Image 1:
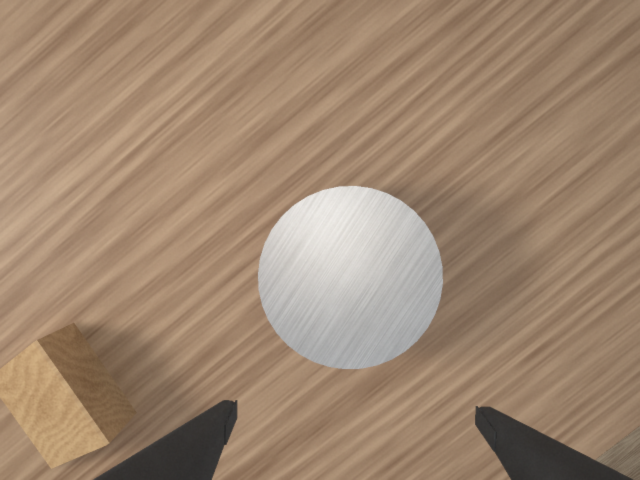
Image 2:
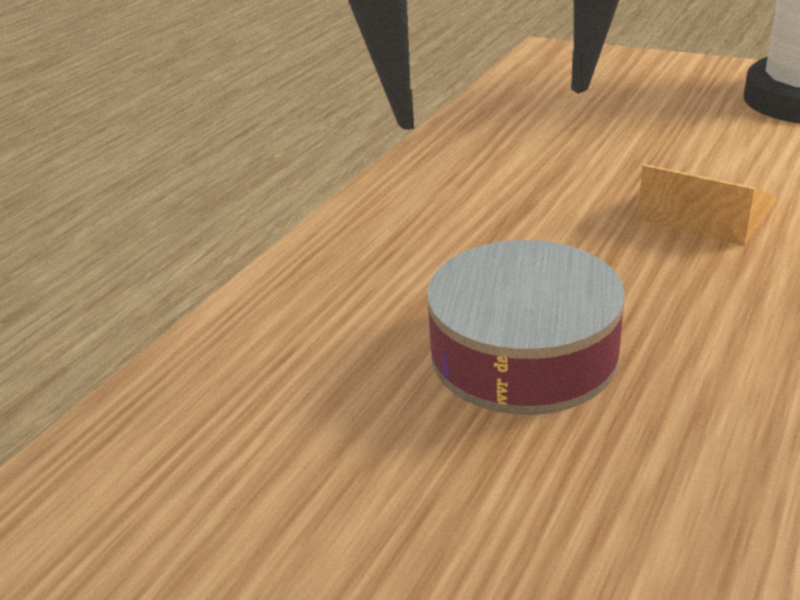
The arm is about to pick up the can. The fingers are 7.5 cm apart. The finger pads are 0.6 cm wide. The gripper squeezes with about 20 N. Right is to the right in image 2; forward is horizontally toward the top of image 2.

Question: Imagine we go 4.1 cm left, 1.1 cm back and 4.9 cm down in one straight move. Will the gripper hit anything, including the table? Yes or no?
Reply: No
